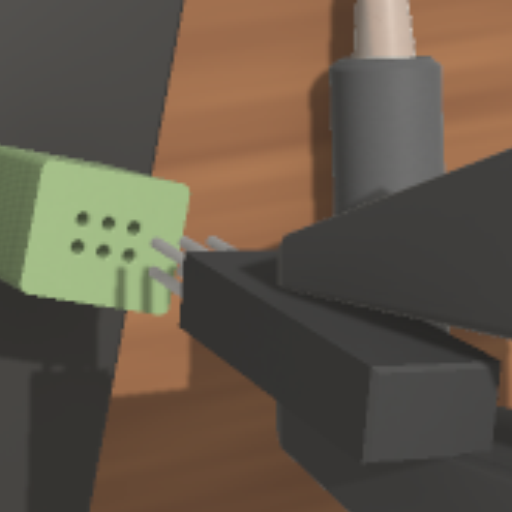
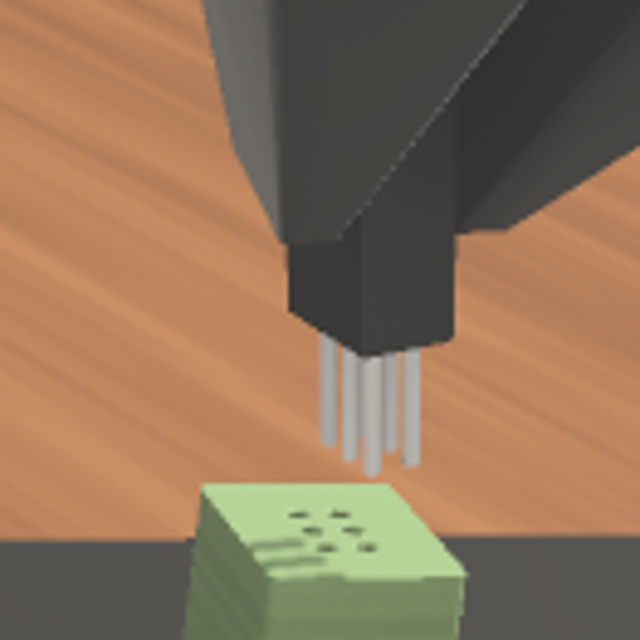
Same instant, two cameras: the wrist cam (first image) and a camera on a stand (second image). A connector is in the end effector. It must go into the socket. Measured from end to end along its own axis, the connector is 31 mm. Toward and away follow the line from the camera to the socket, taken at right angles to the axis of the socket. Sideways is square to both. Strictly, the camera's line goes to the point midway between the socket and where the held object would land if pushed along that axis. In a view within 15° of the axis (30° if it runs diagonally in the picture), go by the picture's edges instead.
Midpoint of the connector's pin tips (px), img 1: (182, 256)
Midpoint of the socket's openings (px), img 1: (106, 238)
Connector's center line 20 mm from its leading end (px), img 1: (326, 346)
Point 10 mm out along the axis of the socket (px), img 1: (162, 259)
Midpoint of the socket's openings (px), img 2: (331, 529)
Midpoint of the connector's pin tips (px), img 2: (369, 453)
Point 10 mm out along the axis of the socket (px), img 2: (352, 370)
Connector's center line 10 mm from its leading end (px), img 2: (370, 291)
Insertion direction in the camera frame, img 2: [-0.10, 0.93, 0.35]
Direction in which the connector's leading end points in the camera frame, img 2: [0.02, 0.93, 0.37]
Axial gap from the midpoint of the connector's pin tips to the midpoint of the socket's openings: 6 mm
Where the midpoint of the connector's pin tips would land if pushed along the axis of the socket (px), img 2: (356, 555)
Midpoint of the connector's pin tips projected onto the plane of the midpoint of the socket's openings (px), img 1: (146, 243)
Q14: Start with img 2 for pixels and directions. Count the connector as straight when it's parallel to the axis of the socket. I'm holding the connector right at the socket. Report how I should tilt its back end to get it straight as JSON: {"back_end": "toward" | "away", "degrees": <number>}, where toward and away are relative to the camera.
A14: {"back_end": "away", "degrees": 2}
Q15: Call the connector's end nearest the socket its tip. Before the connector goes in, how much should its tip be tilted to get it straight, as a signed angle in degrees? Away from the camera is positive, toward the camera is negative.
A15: -2°
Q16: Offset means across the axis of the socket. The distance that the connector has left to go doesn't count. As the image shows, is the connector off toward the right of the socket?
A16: Yes
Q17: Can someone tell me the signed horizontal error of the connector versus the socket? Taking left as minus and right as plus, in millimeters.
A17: +2 mm
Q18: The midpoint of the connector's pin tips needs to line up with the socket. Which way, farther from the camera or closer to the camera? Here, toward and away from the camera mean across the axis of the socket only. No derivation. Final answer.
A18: Farther
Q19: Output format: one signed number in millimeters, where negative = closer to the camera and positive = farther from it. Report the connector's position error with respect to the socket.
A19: -4
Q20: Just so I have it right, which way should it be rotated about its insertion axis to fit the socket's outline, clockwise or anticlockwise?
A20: Clockwise
